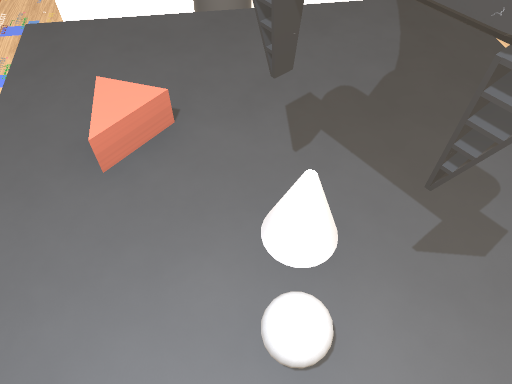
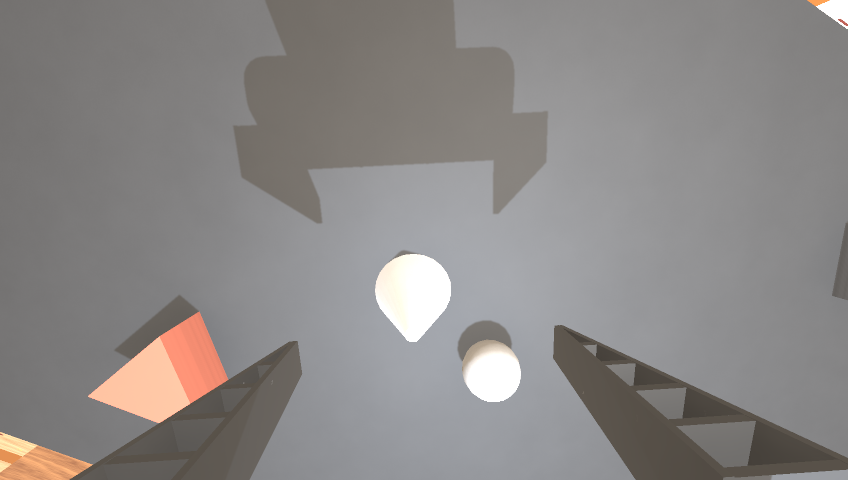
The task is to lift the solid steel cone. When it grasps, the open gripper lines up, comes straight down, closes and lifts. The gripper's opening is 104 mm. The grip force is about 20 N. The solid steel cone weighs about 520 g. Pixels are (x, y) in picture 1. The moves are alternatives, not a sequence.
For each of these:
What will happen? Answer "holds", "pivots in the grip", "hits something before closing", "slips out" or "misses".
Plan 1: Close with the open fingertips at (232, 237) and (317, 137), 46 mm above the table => misses
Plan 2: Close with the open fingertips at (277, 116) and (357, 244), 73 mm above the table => misses
